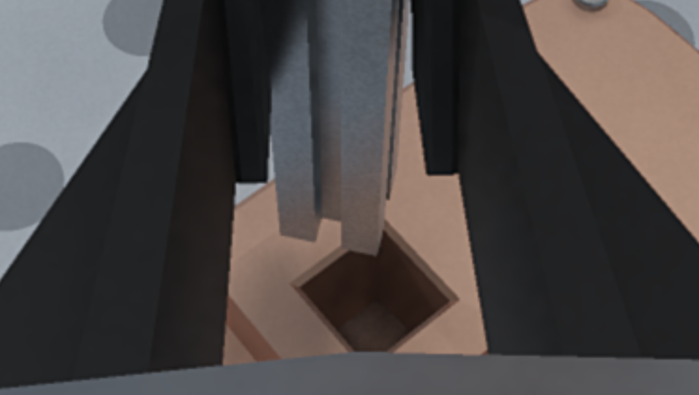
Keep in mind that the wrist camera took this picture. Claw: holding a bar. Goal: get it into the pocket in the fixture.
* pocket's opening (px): (374, 291)
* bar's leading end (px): (339, 201)
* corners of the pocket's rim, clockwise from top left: (298, 284), (380, 223), (451, 298), (367, 364)
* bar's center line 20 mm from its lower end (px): (339, 103)
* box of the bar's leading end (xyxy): [279, 150, 396, 255]
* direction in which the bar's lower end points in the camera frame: [0.02, 0.54, 0.84]
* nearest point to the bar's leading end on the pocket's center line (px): (375, 241)
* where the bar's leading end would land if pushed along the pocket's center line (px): (340, 253)

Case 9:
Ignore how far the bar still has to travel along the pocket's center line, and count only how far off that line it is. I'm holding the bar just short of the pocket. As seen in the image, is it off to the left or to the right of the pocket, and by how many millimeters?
To the left, 3.7 mm

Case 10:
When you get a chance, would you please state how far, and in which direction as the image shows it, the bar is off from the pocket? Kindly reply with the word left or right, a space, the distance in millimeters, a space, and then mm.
left 3.7 mm

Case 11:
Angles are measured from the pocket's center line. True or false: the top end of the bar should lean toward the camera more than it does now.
False

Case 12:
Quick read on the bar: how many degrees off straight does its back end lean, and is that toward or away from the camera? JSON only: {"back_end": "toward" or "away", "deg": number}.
{"back_end": "toward", "deg": 2}

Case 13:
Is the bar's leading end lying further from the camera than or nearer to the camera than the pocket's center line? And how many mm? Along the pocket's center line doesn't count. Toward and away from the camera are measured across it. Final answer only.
4.5 mm further

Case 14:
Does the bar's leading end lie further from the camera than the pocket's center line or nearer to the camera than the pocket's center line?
further
